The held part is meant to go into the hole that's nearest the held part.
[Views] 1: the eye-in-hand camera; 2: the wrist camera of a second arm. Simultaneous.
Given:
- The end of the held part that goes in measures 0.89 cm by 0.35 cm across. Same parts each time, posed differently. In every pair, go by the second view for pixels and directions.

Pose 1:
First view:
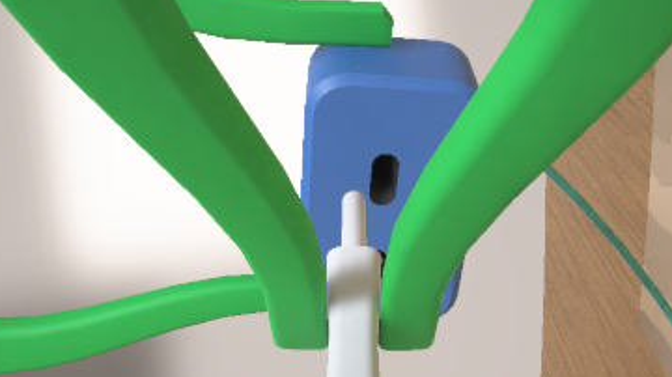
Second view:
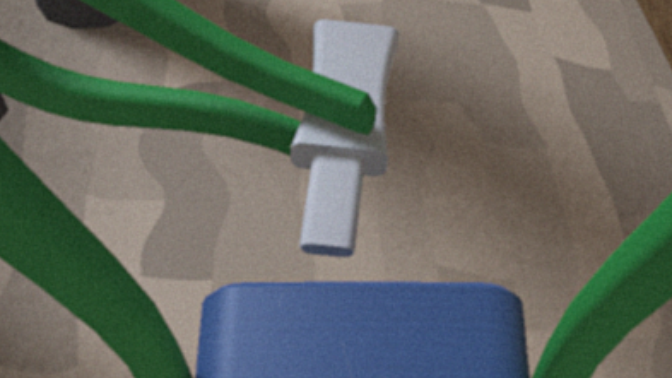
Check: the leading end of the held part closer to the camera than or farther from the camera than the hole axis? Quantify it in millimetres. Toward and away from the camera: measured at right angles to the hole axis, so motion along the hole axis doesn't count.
5.1 mm closer
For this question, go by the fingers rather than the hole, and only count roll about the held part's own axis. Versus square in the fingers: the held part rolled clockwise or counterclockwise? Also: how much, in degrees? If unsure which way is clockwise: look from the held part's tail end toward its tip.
0°
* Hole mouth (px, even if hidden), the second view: (321, 319)
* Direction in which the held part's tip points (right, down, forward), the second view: [-0.09, 0.93, -0.36]

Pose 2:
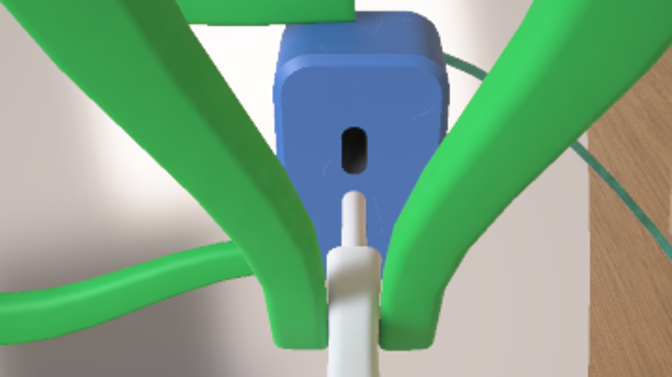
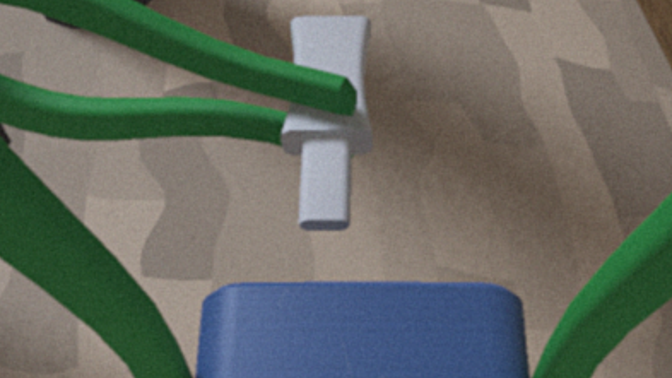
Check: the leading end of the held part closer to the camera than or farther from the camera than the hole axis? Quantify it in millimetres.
0.0 mm
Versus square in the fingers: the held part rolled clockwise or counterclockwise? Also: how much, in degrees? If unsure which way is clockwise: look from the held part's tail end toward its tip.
0°
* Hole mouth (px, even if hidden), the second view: (321, 319)
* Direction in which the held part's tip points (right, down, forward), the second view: [0.00, 0.93, -0.37]

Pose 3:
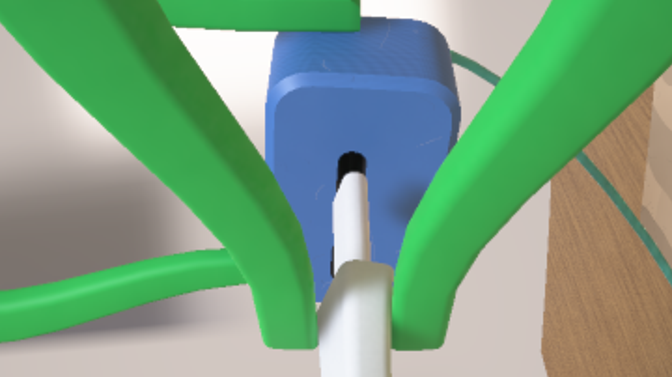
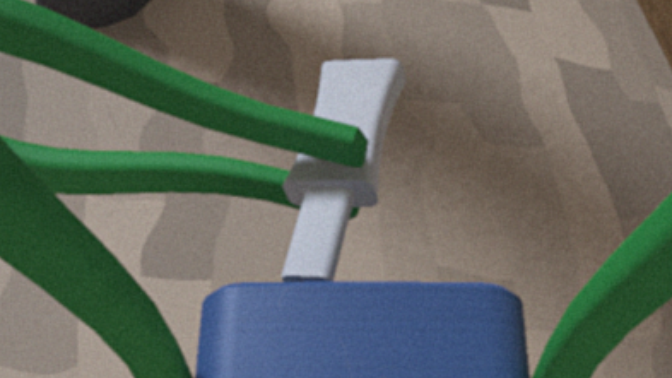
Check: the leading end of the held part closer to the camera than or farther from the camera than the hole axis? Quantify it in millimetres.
0.2 mm closer
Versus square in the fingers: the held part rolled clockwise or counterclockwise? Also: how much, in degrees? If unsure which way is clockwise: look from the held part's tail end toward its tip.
16° clockwise
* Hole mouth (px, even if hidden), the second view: (321, 319)
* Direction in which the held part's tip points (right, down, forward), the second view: [-0.19, 0.90, -0.39]

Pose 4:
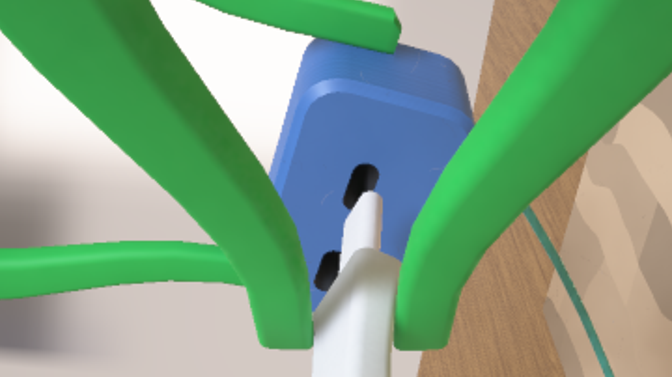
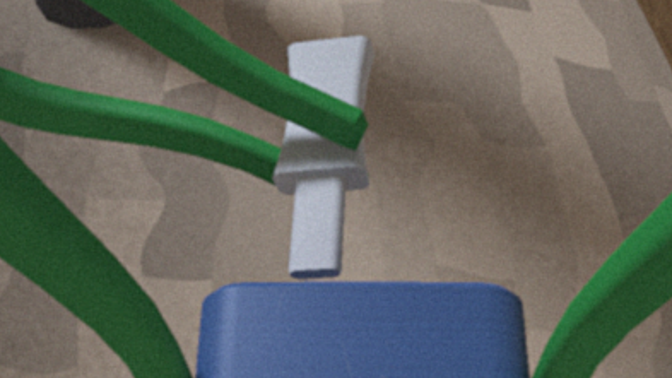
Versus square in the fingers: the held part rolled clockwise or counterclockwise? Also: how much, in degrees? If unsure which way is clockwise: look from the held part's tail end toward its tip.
26° clockwise
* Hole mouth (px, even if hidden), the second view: (321, 319)
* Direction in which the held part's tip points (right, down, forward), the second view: [-0.03, 0.95, -0.32]
